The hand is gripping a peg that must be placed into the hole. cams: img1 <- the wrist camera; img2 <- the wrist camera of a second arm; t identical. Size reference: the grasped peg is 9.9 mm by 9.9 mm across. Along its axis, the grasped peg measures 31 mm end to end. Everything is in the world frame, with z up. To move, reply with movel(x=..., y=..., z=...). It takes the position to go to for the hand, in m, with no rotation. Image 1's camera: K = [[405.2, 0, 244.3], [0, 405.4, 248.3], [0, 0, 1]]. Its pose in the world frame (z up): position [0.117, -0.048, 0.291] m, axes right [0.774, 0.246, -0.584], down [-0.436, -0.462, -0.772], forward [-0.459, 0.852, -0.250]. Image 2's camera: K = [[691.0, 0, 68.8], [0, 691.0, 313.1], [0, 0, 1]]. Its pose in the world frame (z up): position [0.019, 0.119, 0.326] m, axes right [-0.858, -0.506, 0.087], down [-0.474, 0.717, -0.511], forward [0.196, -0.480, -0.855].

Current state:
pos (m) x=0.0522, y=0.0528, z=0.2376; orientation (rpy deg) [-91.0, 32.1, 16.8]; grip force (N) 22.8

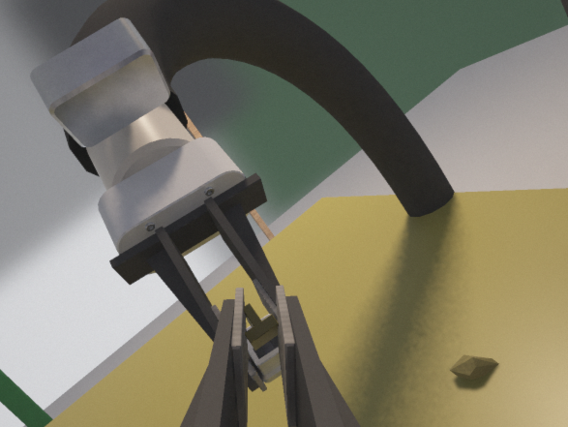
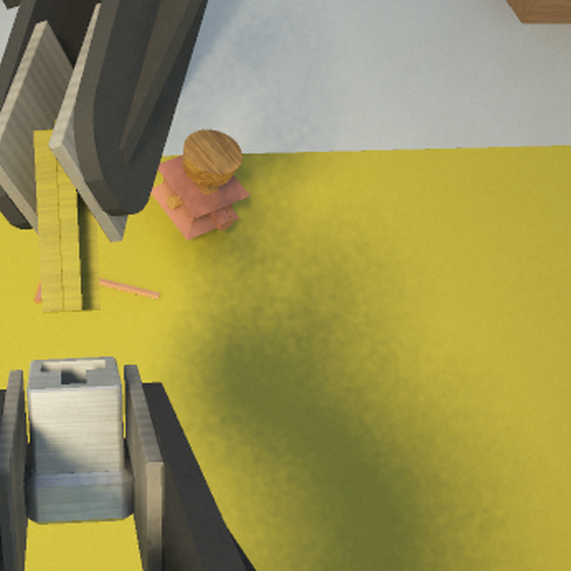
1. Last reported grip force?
22.8 N
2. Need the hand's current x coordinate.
0.0522
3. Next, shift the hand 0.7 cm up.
movel(x=0.0522, y=0.0528, z=0.2446)
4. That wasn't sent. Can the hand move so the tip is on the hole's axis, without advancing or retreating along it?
movel(x=0.0523, y=0.0531, z=0.2378)
